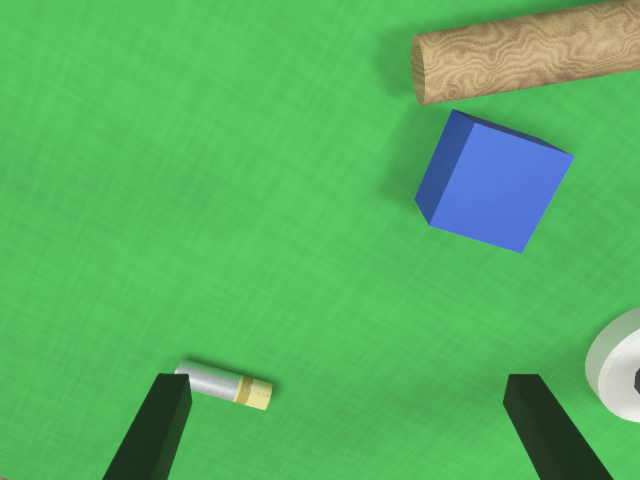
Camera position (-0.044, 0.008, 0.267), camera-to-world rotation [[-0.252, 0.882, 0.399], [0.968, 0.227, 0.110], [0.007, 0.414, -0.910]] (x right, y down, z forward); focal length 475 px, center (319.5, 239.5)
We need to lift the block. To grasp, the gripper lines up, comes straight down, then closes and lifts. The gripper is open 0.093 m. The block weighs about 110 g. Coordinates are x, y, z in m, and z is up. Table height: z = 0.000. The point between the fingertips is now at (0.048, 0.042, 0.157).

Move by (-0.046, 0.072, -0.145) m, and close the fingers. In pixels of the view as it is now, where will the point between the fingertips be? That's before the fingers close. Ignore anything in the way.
(480, 167)

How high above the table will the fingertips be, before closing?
0.013 m

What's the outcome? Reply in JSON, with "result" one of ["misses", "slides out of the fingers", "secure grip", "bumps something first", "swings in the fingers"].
{"result": "secure grip"}

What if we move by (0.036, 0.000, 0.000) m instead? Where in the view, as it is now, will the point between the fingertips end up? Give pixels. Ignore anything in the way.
(318, 472)

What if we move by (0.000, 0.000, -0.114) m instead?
(334, 233)

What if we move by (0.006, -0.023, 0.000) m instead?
(266, 390)

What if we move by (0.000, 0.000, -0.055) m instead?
(340, 292)
